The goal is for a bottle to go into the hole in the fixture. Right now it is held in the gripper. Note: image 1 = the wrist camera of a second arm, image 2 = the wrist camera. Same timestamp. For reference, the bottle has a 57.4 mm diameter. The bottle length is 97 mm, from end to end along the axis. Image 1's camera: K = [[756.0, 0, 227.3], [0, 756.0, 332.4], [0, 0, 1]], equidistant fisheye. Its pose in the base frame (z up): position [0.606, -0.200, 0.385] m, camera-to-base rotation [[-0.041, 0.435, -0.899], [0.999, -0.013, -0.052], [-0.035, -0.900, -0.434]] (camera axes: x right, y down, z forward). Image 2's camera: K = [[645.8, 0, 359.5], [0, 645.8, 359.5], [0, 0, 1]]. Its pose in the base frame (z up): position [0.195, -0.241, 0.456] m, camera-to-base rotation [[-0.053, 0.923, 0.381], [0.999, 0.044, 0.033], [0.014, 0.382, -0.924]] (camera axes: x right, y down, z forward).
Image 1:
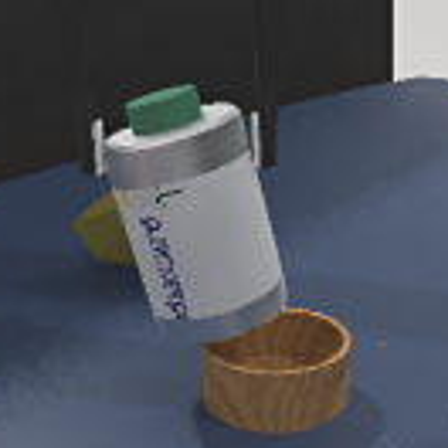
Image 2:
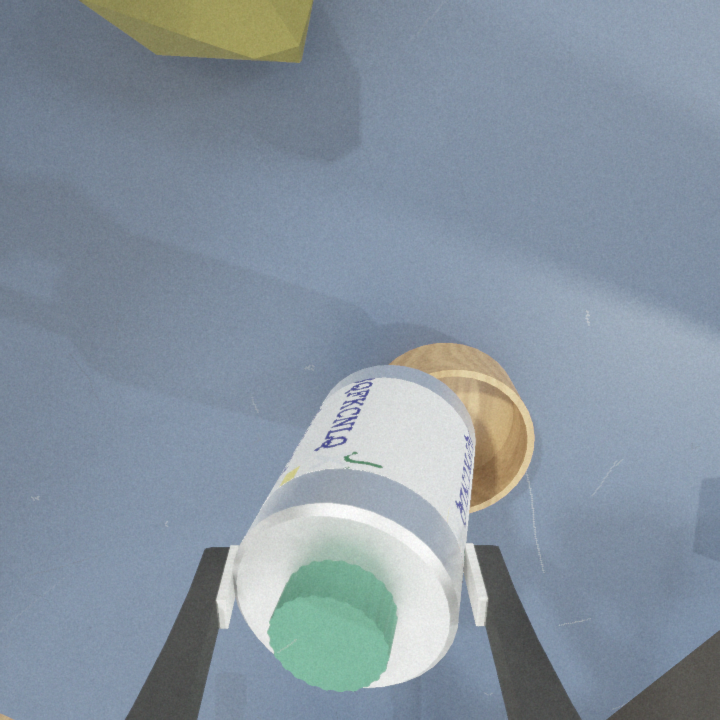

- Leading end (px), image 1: [223, 312]
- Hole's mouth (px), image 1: [275, 338]
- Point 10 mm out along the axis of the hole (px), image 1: [275, 316]
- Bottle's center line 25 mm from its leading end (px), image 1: [208, 260]
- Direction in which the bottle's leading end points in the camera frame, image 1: [0.26, 0.86, 0.43]
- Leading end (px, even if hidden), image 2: [395, 435]
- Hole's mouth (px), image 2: [450, 446]
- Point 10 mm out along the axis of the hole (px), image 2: [454, 460]
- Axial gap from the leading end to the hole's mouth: 8.3 mm
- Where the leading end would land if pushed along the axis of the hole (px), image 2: [394, 424]
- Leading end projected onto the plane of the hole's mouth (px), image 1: [224, 330]

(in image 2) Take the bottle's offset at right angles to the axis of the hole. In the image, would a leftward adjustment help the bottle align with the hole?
No

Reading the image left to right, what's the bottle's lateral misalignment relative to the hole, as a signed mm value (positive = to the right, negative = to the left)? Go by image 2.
-19.0 mm

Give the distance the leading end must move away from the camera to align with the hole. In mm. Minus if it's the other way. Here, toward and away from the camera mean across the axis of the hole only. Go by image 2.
14.1

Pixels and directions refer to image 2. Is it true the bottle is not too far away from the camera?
Yes

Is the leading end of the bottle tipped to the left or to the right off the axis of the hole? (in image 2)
Right

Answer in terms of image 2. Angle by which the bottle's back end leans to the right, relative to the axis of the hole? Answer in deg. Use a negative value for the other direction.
-12.7

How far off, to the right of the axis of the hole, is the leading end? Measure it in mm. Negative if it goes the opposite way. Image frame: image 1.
-21.9

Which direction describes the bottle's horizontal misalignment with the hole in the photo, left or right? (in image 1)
Left
